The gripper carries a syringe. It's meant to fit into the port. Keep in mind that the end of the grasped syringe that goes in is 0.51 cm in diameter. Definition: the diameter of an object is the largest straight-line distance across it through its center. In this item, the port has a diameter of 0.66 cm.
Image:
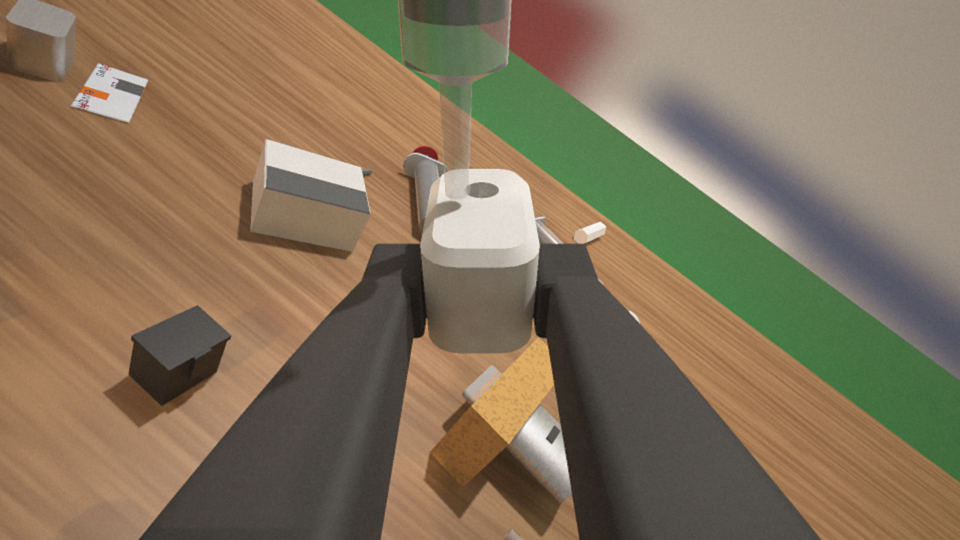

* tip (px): (456, 193)
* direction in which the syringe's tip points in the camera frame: [-0.02, 0.78, 0.63]
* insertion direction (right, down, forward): [0.00, 0.80, 0.60]
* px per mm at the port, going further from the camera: 2.4
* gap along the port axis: 2 mm
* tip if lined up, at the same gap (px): (481, 180)
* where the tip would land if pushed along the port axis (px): (457, 203)
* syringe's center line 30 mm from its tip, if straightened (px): (450, 3)
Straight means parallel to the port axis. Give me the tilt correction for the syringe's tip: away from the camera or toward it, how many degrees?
Toward the camera, 2°
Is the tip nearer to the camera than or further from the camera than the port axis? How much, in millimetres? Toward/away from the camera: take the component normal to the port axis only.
nearer, 5 mm
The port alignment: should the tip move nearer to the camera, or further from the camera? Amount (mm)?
further, 5 mm
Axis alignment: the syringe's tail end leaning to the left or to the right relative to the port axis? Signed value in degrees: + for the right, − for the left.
+1
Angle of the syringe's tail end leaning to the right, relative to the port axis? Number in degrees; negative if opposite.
+1
